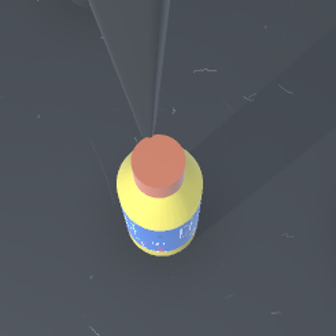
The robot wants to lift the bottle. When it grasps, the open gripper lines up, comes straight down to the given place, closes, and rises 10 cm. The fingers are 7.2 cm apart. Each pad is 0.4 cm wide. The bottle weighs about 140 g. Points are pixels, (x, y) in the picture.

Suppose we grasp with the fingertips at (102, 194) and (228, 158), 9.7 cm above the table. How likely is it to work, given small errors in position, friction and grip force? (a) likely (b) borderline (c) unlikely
a
